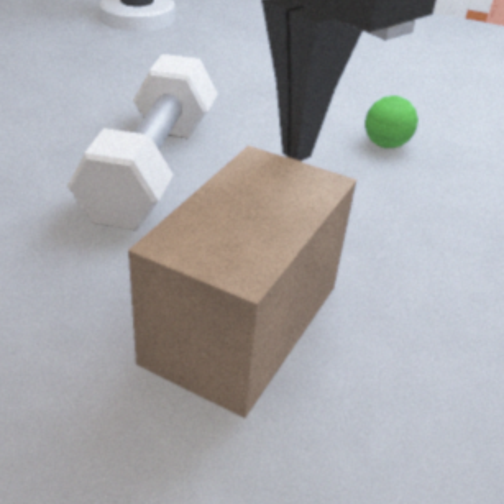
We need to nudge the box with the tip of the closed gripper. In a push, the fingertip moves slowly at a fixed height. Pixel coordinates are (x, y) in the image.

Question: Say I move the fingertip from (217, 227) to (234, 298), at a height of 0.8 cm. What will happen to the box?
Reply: It slides, and turns clockwise by about 25° (seen from above).
